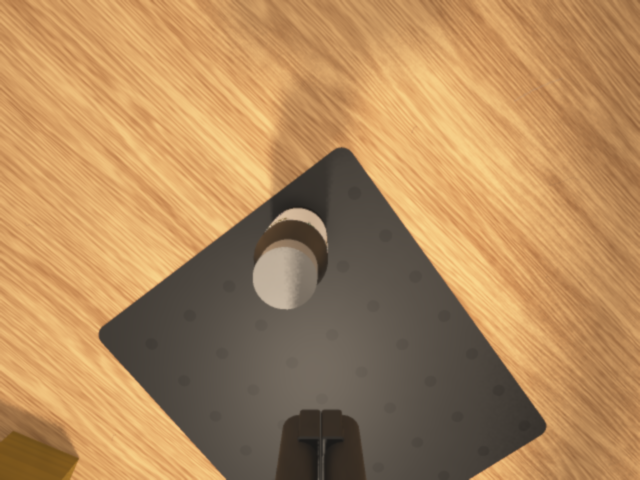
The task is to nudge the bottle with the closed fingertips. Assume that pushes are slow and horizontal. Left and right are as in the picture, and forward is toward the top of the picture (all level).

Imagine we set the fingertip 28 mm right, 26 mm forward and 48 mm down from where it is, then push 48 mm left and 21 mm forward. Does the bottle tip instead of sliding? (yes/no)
yes
